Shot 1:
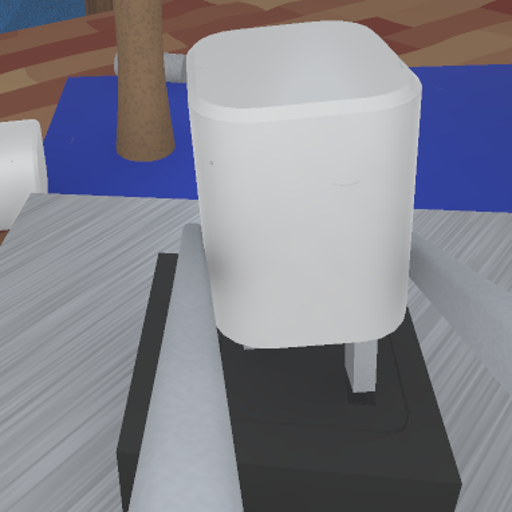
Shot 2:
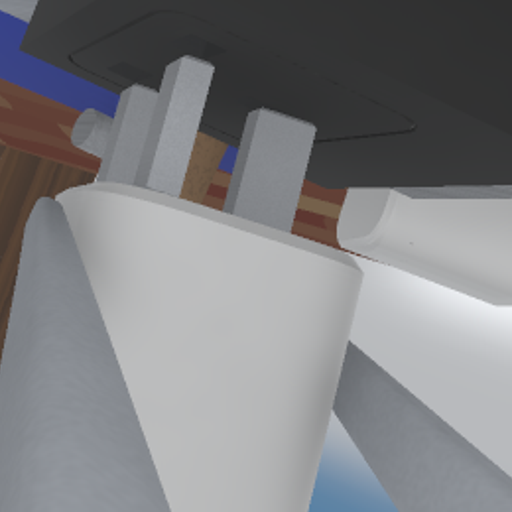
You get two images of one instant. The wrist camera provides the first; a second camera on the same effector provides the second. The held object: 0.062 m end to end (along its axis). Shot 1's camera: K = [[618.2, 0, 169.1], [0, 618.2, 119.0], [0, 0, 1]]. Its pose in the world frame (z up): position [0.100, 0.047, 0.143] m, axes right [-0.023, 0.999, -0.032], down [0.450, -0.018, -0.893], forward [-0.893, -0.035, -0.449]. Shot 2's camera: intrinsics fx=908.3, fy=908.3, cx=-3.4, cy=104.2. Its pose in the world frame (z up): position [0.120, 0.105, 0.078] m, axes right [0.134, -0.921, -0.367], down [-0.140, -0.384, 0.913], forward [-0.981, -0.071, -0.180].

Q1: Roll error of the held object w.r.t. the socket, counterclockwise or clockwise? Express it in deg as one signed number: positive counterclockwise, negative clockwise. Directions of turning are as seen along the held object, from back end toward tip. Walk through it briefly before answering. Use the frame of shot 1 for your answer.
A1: Across its tip, its midline runs from x=243, y=343 to x=355, y=335
Matched to the socket, that would run from x=242, y=339 to x=356, y=340
So it's rolled about 6° counterclockwise
So: 6
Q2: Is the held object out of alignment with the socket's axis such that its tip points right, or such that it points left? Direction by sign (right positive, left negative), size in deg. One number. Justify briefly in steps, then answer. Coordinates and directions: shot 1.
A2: Tip at x=298, y=339
50 mm back along its center line: x=292, y=123
If it were straight, that would be at x=317, y=124
The difference has a component of 24.2 px left
At about 5.99 px/mm, that's 24.2 / 5.99 = 4.0 mm
Its back end leans asin(4.0 / 50) = 5° that way, so its tip points right
So: 5
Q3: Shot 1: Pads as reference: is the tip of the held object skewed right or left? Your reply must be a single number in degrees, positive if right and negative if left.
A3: 6
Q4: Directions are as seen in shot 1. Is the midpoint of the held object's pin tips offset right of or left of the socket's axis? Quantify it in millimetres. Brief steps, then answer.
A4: Tip at x=298, y=339, socket at x=304, y=340
Gap along the axis ≈ 1.0 mm
Pushed straight in, it lands at x=298, y=343
Its miss has a component of 5.6 px left
Scale that way ≈ 4.97 px/mm
Offset = 5.6 / 4.97 = 1.1 mm
So: 1.1 mm left
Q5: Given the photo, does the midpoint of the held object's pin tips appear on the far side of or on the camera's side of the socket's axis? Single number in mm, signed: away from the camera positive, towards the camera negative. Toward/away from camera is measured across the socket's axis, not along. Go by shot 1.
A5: -1.1
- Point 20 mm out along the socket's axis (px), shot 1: x=311, y=264
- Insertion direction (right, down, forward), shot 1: [0.03, 0.89, 0.45]
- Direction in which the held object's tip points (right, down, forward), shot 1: [0.11, 0.89, 0.43]
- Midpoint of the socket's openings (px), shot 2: x=221, y=89
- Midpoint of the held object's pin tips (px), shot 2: x=230, y=99
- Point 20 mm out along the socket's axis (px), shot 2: x=172, y=229
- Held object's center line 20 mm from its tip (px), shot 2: x=191, y=245
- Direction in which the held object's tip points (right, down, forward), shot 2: [0.29, -0.94, 0.16]
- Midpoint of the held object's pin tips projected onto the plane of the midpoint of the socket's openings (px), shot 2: x=233, y=92
